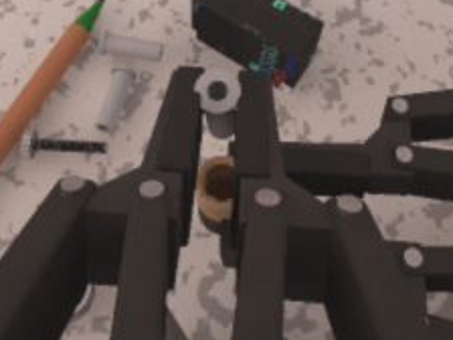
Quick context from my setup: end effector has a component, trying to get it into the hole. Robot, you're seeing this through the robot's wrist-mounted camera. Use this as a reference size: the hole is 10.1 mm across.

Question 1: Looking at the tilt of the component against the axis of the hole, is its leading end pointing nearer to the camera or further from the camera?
further

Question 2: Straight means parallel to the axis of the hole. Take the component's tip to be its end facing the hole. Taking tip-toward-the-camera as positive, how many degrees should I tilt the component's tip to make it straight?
6 degrees

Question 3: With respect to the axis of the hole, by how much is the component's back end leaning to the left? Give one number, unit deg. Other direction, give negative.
3

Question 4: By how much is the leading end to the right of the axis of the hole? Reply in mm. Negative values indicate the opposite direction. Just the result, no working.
-0.4

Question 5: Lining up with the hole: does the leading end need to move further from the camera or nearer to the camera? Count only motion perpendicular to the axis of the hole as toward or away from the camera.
nearer

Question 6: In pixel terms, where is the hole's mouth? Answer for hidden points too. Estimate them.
[222, 180]

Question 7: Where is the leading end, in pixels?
[222, 125]

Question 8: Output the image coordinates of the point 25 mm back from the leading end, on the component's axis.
[217, 93]

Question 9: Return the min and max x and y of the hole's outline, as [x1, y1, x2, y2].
[204, 162, 240, 199]

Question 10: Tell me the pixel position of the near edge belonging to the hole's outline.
[222, 199]

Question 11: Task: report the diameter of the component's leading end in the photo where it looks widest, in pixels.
30 px

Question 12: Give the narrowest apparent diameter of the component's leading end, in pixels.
29 px

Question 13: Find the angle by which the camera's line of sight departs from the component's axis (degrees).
18°

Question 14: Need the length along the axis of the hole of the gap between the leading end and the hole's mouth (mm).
6.0 mm

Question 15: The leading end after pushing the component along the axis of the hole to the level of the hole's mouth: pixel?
[222, 133]
